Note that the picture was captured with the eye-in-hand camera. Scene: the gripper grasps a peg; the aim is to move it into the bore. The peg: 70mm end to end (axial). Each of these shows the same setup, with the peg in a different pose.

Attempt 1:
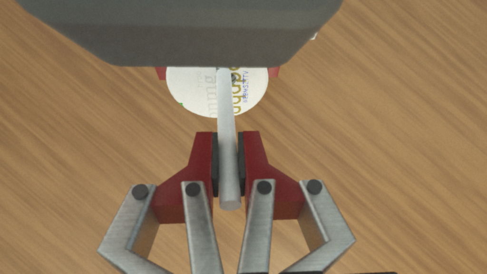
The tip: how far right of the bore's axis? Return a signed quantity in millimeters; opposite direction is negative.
-2.6

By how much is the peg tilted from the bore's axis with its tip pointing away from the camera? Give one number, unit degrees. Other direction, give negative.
0
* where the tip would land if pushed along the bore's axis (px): [223, 73]
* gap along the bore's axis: 0.6 mm

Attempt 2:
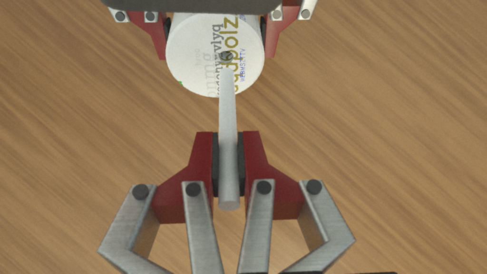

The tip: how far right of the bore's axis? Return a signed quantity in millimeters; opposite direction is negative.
0.0

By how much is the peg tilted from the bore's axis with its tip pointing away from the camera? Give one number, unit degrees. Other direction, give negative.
0
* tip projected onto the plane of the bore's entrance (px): [226, 58]
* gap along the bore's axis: 13.1 mm

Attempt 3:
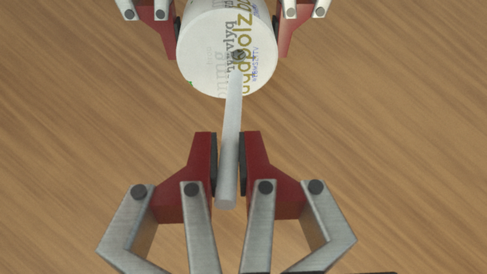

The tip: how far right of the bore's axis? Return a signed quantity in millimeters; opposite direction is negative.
-1.9

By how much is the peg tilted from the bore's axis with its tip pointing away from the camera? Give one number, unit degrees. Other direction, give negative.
0
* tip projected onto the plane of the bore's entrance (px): [235, 65]
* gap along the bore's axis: 9.2 mm

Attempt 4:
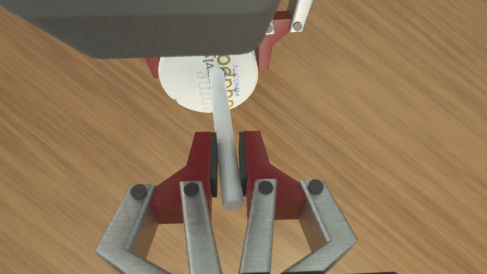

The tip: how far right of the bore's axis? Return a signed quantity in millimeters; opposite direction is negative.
-1.6

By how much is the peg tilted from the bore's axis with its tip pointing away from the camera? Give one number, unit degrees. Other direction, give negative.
0
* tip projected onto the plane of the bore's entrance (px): [216, 66]
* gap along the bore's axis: 6.2 mm

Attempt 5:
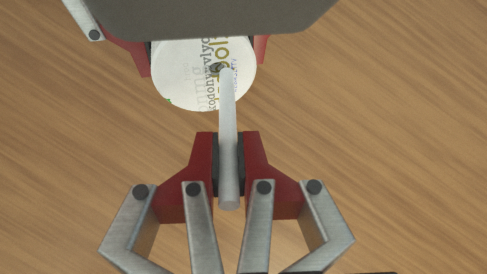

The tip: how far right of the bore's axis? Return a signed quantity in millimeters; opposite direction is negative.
4.0

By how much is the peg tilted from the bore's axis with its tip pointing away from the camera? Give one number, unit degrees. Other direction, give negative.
1
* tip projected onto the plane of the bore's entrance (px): [226, 71]
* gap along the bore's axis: 2.0 mm

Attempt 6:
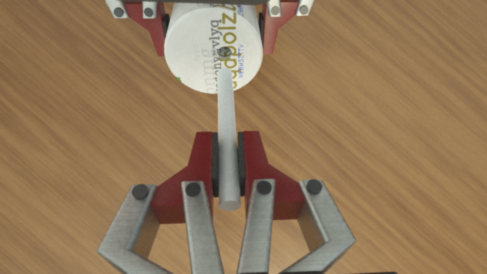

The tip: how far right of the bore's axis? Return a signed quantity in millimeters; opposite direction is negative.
-0.1

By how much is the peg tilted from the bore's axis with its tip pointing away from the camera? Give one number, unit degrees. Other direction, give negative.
0
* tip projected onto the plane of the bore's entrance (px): [224, 56]
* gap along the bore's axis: 14.9 mm

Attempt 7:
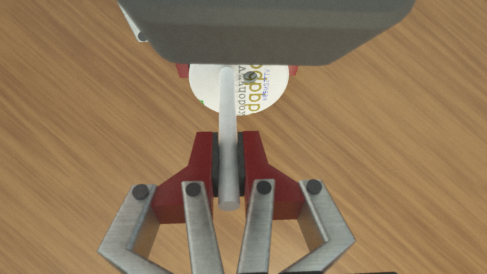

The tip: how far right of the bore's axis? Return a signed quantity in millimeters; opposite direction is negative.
-11.4

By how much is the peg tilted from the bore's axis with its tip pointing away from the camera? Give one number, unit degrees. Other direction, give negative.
0
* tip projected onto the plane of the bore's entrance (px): [226, 69]
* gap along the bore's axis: 2.7 mm
